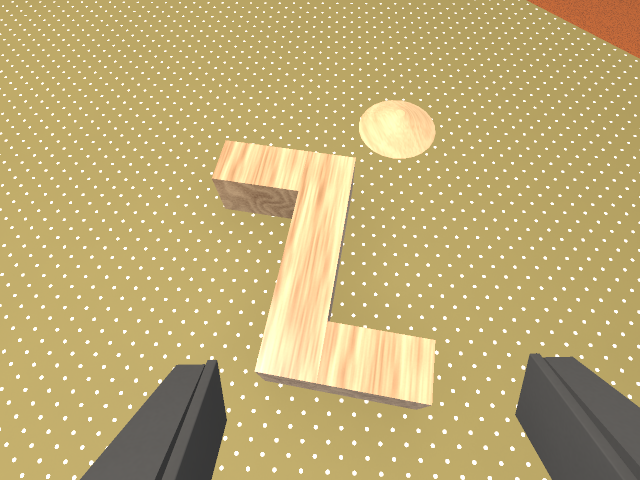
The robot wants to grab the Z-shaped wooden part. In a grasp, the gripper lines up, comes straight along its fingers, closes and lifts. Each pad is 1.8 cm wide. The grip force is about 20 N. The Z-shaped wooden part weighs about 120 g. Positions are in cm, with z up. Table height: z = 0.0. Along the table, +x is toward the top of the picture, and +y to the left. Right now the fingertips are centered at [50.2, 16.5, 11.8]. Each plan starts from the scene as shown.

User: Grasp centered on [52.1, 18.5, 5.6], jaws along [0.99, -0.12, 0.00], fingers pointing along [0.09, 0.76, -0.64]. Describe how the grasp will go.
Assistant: The fingers miss it, and close on air.

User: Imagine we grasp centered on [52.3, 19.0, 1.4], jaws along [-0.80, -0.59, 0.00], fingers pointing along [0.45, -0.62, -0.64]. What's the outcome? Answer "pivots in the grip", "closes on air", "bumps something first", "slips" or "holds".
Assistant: slips

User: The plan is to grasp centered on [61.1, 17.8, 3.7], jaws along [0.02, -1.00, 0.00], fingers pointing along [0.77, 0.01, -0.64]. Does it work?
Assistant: Yes.

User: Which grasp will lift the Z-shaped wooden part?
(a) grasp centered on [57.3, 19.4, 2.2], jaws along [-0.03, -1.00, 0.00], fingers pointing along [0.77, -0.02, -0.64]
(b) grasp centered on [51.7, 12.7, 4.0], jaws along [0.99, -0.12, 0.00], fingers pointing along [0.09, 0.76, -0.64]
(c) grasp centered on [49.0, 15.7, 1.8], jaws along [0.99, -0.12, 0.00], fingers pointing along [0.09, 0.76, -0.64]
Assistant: (a)

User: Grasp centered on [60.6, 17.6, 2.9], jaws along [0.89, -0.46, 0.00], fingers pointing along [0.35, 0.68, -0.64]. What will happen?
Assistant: A finger hits the Z-shaped wooden part on the way in.

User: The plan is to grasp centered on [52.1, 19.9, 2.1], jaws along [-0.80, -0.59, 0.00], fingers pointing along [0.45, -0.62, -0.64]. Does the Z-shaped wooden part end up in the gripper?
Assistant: No.

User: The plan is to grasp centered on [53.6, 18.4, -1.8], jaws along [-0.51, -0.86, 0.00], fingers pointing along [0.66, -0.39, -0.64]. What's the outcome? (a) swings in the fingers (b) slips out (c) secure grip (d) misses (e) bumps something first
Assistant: e

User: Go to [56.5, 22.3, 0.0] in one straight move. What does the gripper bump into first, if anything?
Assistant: The Z-shaped wooden part
